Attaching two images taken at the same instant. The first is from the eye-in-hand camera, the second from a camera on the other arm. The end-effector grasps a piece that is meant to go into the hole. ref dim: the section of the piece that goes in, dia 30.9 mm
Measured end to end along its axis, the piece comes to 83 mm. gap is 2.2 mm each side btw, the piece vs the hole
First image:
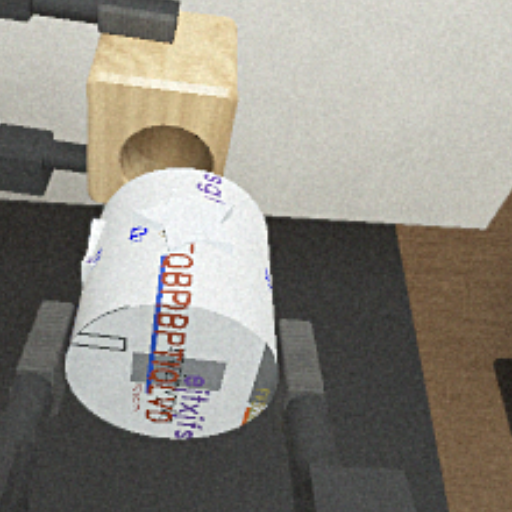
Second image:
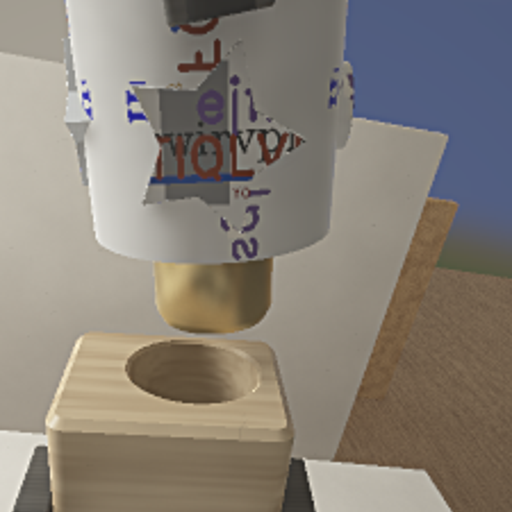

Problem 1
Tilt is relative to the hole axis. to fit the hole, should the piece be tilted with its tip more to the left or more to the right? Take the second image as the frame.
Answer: left
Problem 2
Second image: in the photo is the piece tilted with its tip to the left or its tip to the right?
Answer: right
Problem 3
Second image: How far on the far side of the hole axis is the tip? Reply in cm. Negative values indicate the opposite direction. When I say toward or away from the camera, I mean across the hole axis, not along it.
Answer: 0.9
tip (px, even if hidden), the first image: (186, 200)
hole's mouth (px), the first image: (166, 166)
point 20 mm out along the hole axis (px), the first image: (162, 201)
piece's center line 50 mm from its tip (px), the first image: (178, 294)
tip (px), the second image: (213, 312)
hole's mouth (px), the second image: (194, 368)
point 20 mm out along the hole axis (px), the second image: (199, 298)
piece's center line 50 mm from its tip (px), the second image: (208, 108)
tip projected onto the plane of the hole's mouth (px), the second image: (210, 355)
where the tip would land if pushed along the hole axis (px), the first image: (187, 178)
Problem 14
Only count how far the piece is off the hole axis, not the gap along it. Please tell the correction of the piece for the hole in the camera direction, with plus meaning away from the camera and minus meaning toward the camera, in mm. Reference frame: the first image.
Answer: -5 mm
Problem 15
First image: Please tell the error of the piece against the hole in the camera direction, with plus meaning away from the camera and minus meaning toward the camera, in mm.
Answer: +5 mm
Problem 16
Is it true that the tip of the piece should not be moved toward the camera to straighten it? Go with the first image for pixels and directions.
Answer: No
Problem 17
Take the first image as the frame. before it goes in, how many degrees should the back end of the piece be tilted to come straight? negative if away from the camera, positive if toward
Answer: -5.8°
